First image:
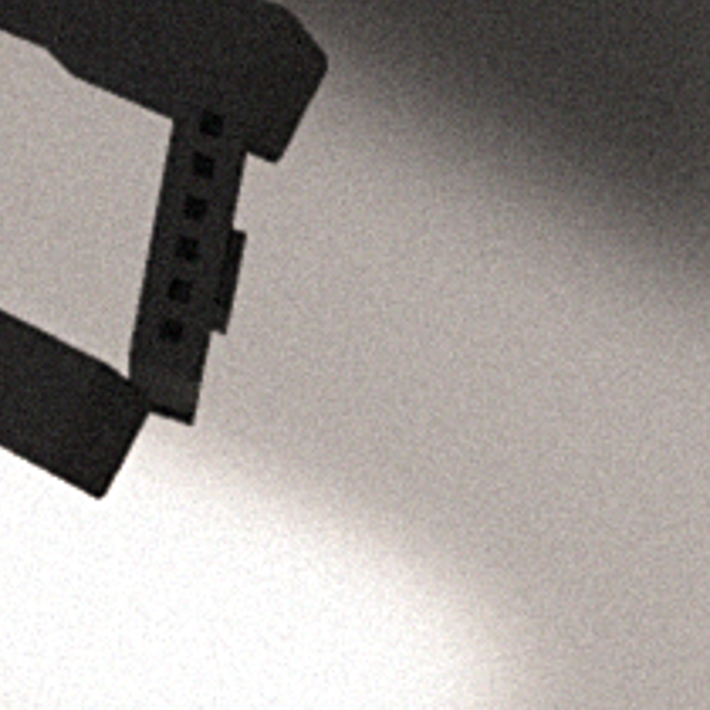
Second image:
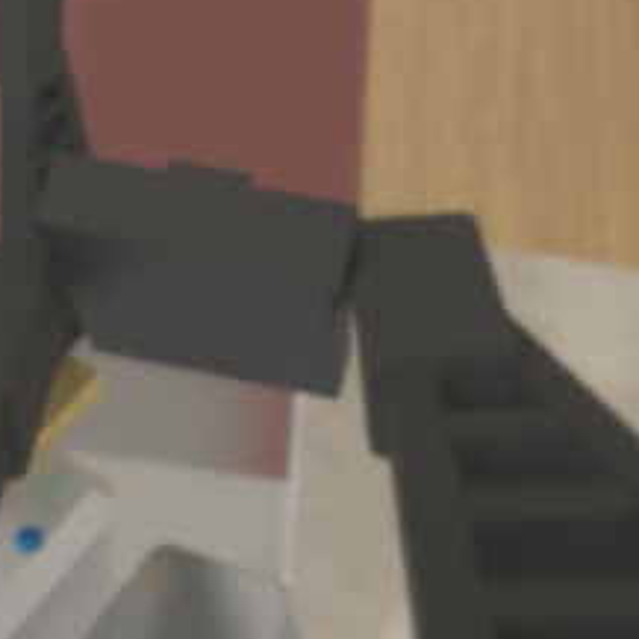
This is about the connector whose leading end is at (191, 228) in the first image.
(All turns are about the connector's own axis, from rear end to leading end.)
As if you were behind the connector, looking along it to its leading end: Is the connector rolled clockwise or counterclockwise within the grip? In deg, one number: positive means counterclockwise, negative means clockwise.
-15.9
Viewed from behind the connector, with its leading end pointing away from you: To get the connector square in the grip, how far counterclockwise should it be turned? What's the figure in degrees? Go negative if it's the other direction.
15.9
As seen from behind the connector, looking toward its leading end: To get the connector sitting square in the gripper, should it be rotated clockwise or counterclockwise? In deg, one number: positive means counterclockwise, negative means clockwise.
15.9
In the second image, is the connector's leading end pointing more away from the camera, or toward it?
Away
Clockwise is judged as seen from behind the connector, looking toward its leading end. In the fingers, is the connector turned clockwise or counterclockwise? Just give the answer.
Clockwise
